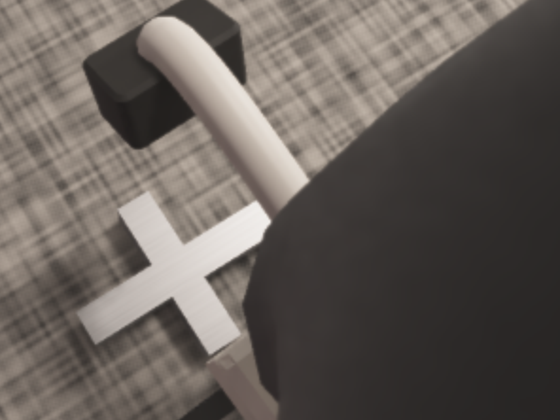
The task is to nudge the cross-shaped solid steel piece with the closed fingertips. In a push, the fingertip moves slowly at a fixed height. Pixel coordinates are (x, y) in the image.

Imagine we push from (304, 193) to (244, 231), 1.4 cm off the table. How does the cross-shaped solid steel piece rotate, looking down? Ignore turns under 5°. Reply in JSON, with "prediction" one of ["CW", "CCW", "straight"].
{"prediction": "straight"}
